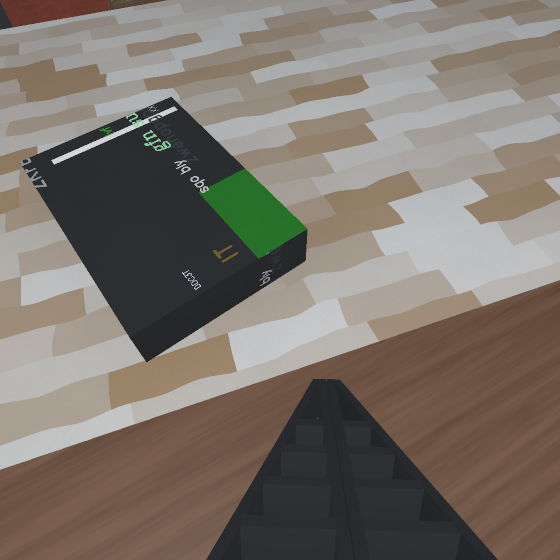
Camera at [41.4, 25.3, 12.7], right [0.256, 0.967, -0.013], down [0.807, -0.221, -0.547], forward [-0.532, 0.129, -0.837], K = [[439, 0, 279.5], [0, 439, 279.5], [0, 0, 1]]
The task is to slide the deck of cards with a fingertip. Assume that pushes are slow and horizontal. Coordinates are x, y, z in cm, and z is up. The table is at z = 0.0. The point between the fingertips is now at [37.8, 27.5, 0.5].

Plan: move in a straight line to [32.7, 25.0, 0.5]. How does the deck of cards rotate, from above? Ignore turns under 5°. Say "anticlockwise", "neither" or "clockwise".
neither

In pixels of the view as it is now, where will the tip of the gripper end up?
[209, 270]
